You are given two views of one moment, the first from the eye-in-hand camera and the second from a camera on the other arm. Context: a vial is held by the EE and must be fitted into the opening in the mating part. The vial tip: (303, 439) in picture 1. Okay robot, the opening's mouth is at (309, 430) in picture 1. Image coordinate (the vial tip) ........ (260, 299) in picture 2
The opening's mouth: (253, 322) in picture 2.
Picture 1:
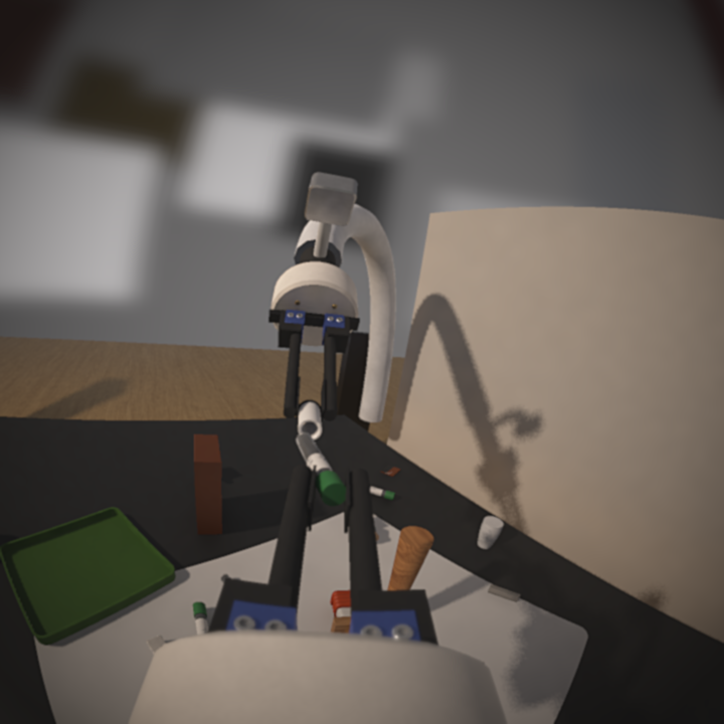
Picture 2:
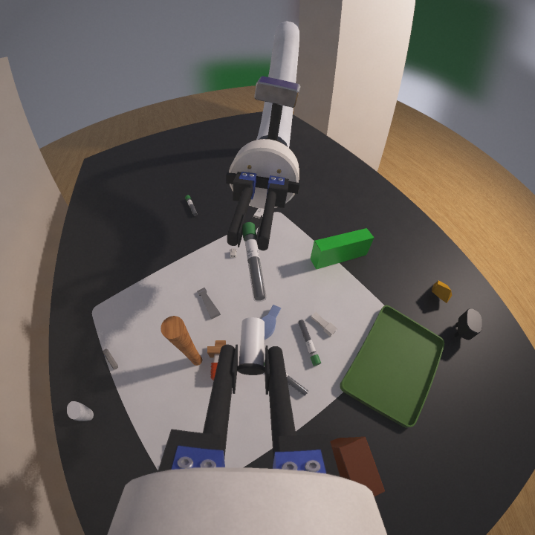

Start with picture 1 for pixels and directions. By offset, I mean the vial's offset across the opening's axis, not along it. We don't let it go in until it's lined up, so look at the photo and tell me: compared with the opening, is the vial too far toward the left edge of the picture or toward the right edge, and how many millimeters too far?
Toward the left edge, 4.1 mm

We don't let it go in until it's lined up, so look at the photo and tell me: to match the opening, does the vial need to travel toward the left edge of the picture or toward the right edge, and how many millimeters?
Toward the right edge, 4.1 mm

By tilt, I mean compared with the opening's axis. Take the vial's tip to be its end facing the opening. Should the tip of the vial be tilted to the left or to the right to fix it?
The tip should be tilted to the right.

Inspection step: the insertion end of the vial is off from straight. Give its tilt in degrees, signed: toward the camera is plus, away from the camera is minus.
-6°

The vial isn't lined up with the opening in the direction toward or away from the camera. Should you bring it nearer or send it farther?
Farther

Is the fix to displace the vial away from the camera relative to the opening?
Yes
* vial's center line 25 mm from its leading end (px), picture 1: (312, 454)
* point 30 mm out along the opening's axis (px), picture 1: (310, 451)
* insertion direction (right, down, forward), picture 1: [-0.14, -0.24, 0.96]
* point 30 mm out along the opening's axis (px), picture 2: (255, 287)
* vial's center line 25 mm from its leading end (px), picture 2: (255, 270)
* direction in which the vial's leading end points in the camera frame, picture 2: [0.16, 0.83, -0.53]
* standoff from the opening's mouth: 18.7 mm
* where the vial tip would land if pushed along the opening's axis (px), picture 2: (259, 321)
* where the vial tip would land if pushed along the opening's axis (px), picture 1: (303, 426)
